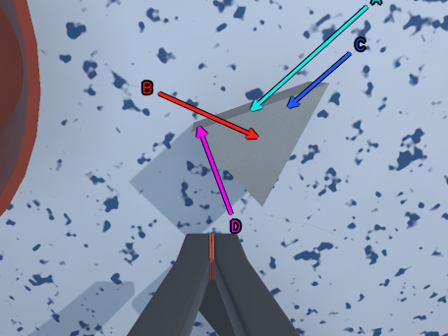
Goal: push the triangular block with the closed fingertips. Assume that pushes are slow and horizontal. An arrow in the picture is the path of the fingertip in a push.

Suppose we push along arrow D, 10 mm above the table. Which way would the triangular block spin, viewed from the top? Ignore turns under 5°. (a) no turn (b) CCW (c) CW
c
